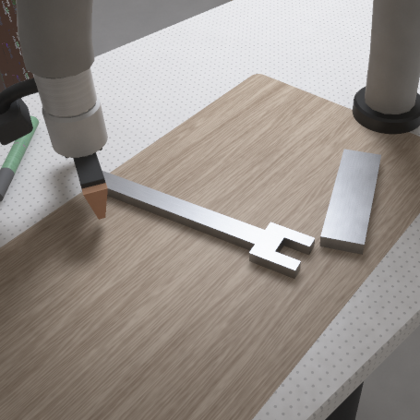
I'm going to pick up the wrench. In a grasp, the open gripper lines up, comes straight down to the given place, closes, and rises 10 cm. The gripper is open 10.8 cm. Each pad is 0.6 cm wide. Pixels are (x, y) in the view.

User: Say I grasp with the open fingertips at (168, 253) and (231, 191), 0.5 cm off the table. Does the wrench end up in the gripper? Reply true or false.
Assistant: true
